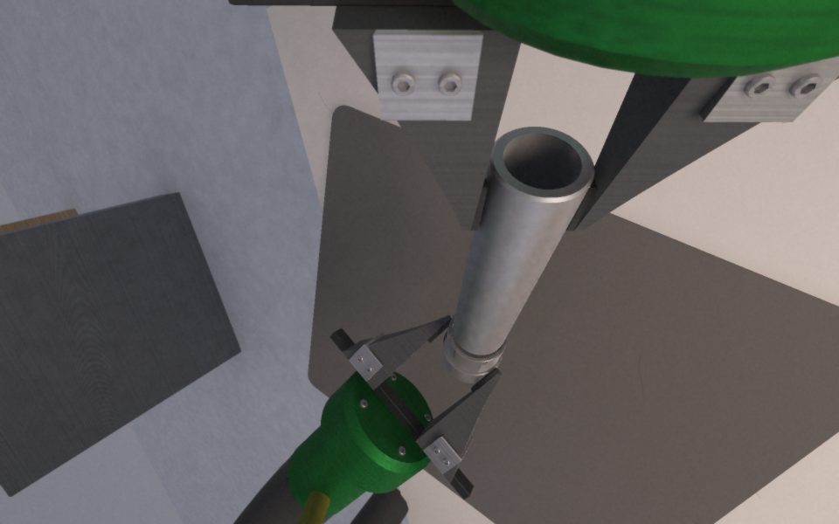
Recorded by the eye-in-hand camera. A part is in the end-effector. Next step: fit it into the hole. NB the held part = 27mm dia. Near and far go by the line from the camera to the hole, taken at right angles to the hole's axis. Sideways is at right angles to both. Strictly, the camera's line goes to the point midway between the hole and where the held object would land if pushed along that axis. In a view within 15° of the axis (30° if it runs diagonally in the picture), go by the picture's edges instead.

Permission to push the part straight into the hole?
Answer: Yes. It's lined up and straight, so push it straight in.

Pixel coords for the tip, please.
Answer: [479, 329]

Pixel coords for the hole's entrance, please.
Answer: [478, 332]

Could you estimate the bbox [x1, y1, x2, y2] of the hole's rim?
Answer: [451, 308, 504, 358]

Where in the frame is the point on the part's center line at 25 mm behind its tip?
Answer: [486, 309]

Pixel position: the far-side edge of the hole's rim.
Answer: [486, 310]

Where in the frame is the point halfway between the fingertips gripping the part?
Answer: [521, 226]

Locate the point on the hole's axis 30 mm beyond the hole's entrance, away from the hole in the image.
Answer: [487, 308]

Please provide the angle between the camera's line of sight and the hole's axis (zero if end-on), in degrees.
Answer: 22.7

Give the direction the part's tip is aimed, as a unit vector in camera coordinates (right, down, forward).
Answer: [-0.01, 0.52, 0.86]

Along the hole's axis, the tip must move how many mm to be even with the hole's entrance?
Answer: 4 mm

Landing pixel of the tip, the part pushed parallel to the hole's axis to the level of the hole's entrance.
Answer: [478, 332]

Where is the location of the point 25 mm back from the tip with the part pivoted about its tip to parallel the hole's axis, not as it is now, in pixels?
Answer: [486, 309]
